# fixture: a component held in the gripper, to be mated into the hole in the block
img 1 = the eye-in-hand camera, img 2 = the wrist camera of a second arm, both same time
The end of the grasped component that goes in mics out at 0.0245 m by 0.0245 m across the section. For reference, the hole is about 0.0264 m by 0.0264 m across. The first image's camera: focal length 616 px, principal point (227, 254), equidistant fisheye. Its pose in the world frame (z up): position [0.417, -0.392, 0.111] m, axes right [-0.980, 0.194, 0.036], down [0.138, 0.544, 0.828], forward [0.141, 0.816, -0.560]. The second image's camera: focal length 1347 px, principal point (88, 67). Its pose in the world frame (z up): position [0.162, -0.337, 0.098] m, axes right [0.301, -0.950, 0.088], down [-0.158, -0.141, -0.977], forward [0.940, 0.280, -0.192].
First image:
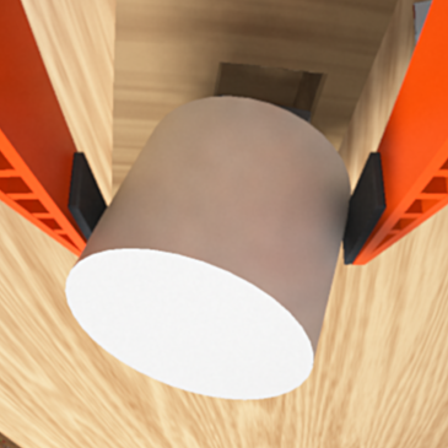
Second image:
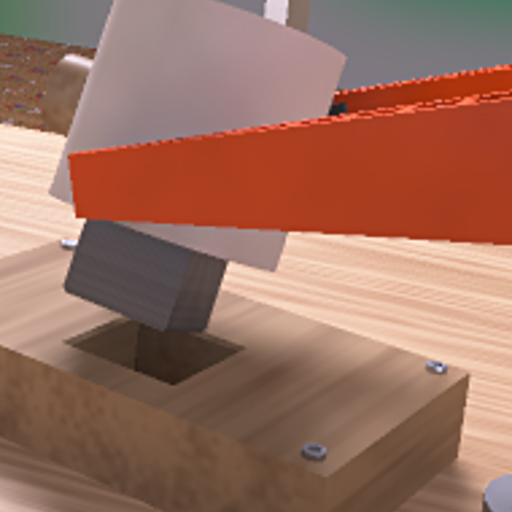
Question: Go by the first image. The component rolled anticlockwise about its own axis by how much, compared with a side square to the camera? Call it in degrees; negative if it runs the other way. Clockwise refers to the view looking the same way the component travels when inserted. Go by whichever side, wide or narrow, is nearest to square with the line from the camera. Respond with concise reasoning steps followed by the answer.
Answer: Across its leading end, its midline runs from (222, 129) to (305, 145)
Square to the camera, that would run from (223, 121) to (303, 153)
So it's rolled about 14° anticlockwise
Answer: 14
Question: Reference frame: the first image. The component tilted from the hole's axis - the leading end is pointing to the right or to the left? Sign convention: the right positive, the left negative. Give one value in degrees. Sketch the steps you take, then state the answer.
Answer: Leading end at (263, 137)
50 mm back along its center line: (207, 277)
If it were straight, that would be at (279, 297)
The difference has a component of 68.8 px to the left
At about 4.54 px/mm, that's 68.8 / 4.54 = 15.2 mm
Its rear end leans asin(15.2 / 50) = 18° that way, so its leading end points to the right
Answer: 18
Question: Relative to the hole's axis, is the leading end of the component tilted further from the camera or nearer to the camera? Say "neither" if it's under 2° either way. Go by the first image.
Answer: Further
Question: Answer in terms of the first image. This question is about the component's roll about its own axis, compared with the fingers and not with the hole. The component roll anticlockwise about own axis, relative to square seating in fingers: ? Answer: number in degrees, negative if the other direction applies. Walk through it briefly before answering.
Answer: Across its leading end, its midline runs from (222, 129) to (305, 145)
Square in the fingers, that would run from (222, 129) to (305, 145)
So it's rolled about 0°
Answer: 0
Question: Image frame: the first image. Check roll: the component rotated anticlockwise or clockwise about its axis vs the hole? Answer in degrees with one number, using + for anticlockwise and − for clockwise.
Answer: 9
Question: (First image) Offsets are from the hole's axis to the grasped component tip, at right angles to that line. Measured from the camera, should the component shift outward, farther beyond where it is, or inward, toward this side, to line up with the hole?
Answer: Inward
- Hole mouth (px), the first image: (264, 107)
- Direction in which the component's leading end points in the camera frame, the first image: [0.28, -0.73, 0.62]
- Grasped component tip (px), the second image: (134, 312)
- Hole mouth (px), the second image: (155, 345)
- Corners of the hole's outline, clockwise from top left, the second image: (67, 342), (140, 311), (240, 347), (172, 383)
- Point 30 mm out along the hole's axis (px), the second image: (169, 209)
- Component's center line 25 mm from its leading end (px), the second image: (171, 200)
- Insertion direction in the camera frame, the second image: [-0.09, 0.98, 0.19]
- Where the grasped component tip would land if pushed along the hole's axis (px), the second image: (131, 337)
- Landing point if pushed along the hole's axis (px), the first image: (262, 122)
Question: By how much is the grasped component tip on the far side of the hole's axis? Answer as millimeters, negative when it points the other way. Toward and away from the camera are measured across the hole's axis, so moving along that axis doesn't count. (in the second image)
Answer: 2.6
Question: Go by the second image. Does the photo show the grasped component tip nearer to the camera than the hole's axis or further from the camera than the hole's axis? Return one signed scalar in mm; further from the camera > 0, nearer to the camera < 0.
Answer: 2.6
